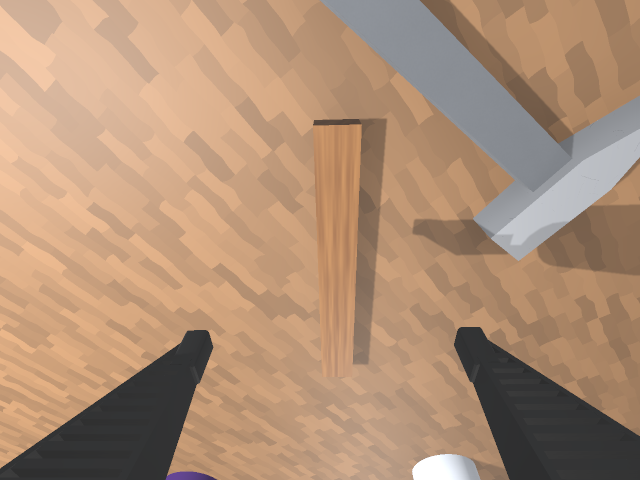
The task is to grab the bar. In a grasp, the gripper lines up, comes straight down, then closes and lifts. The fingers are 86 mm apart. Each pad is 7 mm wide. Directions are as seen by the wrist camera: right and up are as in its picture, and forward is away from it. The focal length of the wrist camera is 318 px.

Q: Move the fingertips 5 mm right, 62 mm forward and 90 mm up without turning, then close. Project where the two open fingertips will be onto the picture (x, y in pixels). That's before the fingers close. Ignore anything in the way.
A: [258, 140] and [415, 135]

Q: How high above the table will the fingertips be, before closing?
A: 8 mm

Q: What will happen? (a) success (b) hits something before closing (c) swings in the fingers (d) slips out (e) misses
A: a

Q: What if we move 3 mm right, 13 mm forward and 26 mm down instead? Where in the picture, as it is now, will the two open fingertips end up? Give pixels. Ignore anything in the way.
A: [229, 392] and [447, 391]

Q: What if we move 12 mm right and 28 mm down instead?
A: [245, 416] and [489, 415]

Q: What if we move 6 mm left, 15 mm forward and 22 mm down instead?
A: [209, 382] and [424, 381]

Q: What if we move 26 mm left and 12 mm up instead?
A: [139, 305] and [381, 301]

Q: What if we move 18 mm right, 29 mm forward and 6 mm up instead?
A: [273, 304] and [466, 302]

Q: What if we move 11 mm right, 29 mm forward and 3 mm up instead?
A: [257, 311] and [452, 309]

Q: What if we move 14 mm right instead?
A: [251, 338] and [495, 336]

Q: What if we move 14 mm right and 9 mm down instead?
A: [251, 363] and [496, 361]
